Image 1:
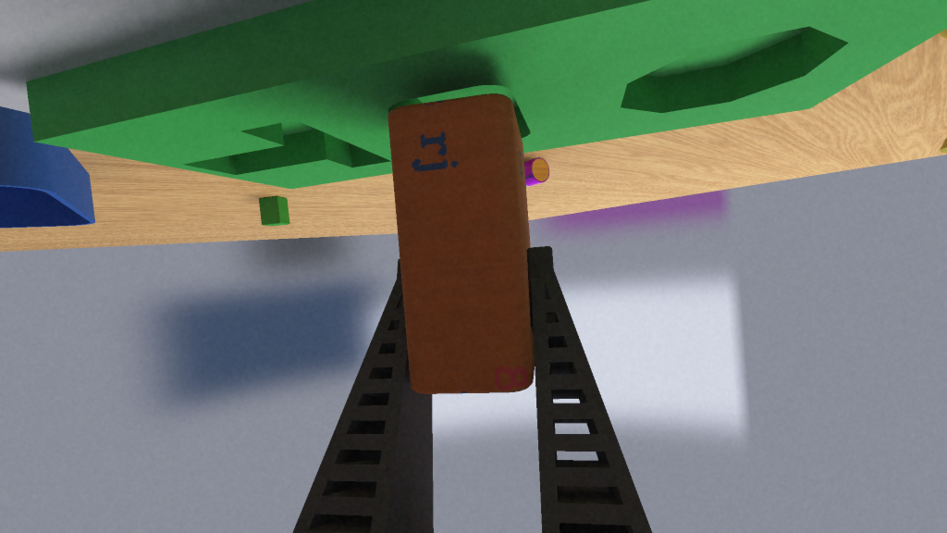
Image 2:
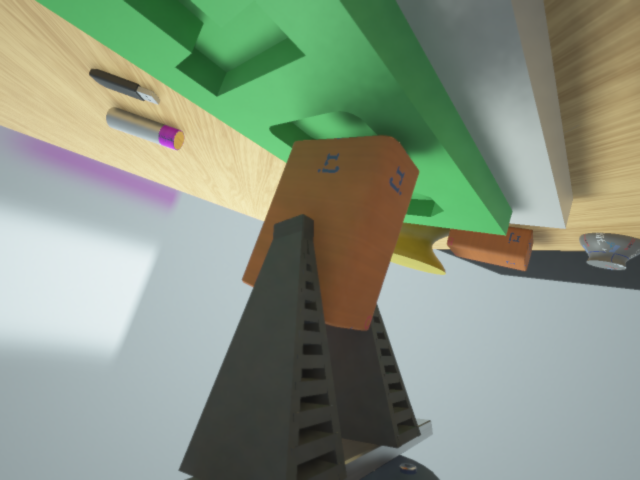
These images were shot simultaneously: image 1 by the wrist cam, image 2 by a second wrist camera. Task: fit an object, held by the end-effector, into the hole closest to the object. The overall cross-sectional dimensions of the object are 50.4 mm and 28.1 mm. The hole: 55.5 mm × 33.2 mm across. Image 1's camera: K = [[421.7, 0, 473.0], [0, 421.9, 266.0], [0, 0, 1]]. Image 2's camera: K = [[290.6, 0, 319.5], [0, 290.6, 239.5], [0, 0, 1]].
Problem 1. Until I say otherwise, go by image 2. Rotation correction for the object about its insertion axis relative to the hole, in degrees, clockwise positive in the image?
-4.4
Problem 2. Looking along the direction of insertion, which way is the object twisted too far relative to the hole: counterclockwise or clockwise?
clockwise
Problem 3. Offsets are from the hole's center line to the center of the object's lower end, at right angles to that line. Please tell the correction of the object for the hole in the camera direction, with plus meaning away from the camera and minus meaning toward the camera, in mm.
+10.4 mm
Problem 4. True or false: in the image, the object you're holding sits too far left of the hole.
False
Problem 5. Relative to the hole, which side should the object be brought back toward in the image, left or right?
Left
